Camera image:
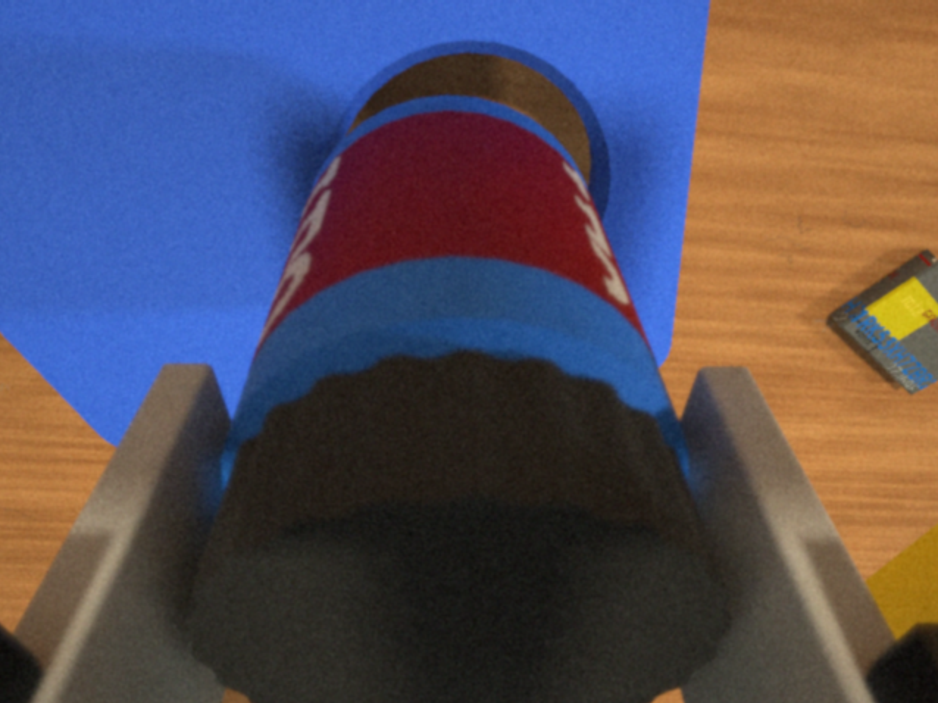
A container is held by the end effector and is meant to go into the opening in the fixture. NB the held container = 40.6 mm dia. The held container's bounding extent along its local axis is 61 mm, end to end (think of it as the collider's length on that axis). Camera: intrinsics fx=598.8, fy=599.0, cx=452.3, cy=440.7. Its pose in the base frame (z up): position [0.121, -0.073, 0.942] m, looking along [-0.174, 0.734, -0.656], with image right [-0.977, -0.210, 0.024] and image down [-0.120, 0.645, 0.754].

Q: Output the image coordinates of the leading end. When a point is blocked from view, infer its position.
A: [449, 246]

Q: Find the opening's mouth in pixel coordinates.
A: [466, 204]

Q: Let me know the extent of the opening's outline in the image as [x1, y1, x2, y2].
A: [336, 57, 596, 310]

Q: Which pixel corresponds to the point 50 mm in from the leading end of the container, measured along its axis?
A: [456, 533]

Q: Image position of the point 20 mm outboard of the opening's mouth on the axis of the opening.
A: [472, 275]

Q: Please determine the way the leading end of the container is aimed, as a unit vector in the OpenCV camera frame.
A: [-0.02, -0.72, 0.69]

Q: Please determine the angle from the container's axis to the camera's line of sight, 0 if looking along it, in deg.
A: 28 degrees

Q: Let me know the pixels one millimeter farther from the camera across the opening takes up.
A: 5.8

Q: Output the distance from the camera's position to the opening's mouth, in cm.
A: 10.5 cm

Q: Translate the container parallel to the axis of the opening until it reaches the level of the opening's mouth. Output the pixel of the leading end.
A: [447, 195]

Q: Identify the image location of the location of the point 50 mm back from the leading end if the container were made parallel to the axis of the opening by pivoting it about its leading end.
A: [461, 548]

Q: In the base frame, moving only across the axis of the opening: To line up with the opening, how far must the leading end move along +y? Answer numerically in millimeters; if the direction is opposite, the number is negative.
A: +1.0

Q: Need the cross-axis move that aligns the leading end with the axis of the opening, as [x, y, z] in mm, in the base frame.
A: [-3.4, 1.0, 0.0]

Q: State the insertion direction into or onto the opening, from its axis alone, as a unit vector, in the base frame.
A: [0.00, 0.00, -1.00]

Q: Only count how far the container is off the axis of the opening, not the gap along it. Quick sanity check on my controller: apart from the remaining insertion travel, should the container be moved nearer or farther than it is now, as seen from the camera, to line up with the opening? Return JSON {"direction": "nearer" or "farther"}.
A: {"direction": "farther"}

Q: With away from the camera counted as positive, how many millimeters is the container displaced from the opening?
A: -1.8 mm

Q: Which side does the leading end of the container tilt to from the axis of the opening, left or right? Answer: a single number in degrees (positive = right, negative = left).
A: 0

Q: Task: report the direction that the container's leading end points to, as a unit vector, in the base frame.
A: [-0.02, 0.04, -1.00]

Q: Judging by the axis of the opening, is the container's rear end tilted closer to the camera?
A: Yes
